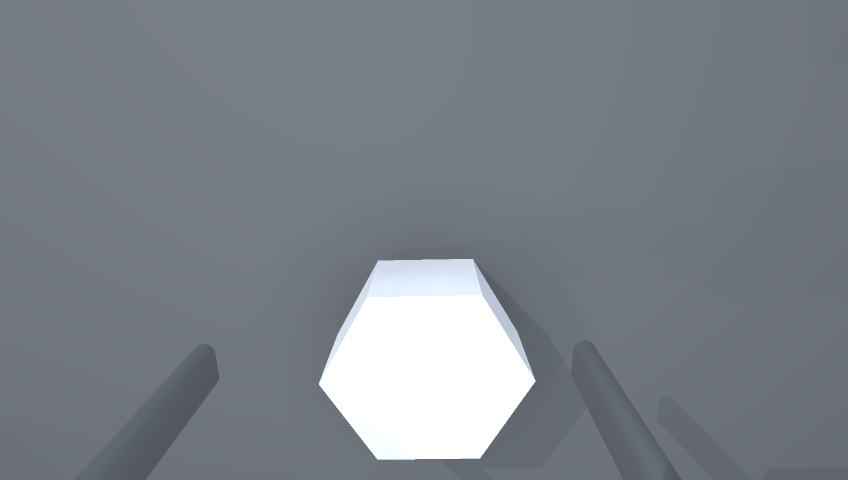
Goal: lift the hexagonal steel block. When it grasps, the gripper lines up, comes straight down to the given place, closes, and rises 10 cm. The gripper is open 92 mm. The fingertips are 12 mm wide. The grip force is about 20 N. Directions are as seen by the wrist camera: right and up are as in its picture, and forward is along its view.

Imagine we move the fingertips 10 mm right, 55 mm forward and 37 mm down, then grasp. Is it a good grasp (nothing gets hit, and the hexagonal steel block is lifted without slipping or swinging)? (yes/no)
no

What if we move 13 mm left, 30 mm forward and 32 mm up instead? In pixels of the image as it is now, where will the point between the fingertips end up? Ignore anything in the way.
(358, 240)

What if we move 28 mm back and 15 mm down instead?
(384, 473)
